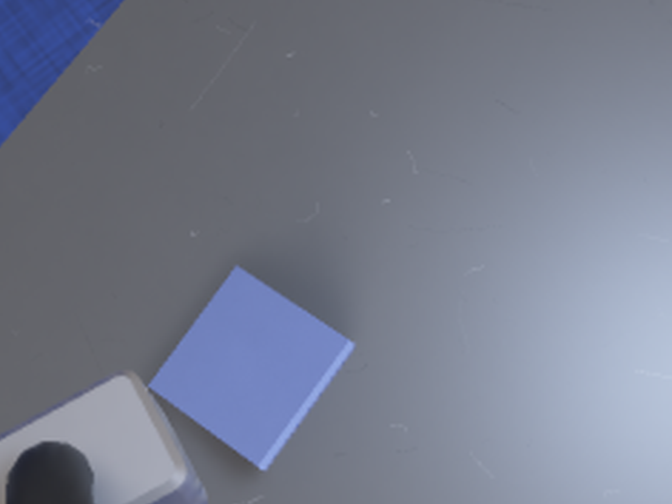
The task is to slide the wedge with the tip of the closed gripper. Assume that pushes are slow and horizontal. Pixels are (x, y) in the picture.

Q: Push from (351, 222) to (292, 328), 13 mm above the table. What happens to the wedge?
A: It slides along with almost no turn.
